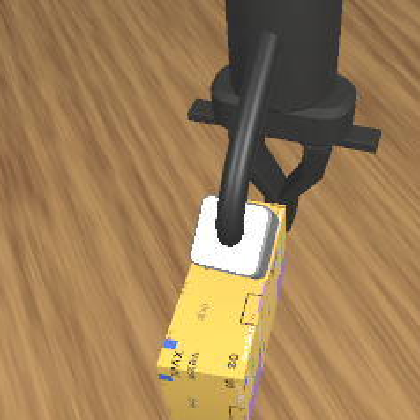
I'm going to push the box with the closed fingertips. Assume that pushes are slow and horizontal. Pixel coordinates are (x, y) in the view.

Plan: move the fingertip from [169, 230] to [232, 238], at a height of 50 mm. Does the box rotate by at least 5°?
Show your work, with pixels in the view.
In the view, it goes mostly right.
The center of mass is at [230, 309]. Projected to the push's height, it's at [228, 286].
The push's line passes above the center of mass.
Pushing right, above the center of mass, turns it clockwise.
Answer: Yes
